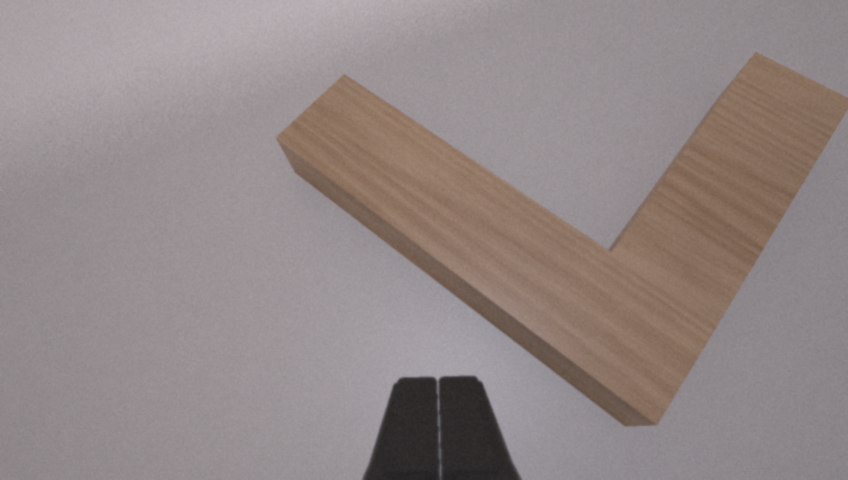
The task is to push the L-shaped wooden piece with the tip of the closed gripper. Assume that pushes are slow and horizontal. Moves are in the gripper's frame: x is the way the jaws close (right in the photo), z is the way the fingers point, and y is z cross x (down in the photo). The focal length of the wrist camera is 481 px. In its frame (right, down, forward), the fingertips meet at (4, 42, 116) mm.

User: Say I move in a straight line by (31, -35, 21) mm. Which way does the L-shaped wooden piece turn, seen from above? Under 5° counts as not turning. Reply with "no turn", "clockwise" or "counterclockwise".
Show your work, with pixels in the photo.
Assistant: The push goes from (438, 416) to (547, 251).
In the photo, it goes mostly up.
The center of mass is at (574, 217). Projected to the push's height, it's at (576, 213).
The push's line passes through the center of mass.
Pushing up, through the center of mass, slides it with almost no turn.
Answer: no turn

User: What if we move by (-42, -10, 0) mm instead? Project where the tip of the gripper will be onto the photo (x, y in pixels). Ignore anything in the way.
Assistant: (263, 380)

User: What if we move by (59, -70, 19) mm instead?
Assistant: (661, 116)

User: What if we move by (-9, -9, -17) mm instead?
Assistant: (395, 421)

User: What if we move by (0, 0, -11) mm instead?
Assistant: (439, 442)
